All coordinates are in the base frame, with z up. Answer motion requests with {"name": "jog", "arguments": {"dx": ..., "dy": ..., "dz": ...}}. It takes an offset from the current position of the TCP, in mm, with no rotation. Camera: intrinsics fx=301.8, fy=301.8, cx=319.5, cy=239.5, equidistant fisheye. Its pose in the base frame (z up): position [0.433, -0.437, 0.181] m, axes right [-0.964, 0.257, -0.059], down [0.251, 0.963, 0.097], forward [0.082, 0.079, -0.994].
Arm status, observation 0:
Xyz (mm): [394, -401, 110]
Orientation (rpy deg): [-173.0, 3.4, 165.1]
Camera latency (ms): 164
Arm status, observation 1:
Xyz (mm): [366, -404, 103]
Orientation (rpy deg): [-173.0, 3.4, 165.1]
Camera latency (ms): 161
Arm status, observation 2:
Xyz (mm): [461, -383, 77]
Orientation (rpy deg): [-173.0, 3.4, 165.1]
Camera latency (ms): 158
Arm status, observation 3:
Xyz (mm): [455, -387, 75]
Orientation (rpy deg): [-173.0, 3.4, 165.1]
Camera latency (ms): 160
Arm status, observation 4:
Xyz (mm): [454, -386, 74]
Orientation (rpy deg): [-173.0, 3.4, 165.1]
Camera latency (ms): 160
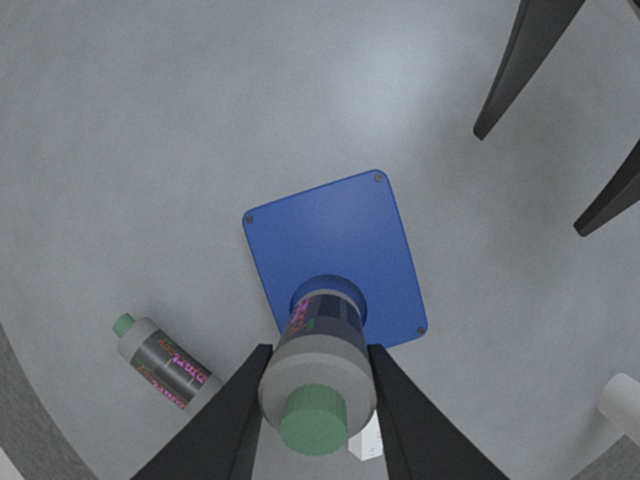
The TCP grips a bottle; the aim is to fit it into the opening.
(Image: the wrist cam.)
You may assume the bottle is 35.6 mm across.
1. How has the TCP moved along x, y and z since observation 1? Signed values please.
[88, 18, -29]
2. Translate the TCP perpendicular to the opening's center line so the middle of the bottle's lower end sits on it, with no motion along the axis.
{"name": "jog", "arguments": {"dx": 0, "dy": 1, "dz": 0}}
